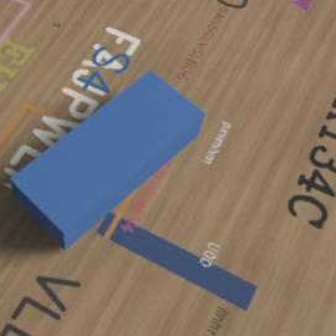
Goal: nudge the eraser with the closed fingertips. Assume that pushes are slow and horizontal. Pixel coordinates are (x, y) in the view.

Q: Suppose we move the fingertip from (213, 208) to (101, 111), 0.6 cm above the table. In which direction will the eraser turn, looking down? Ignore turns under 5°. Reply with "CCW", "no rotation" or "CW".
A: CCW
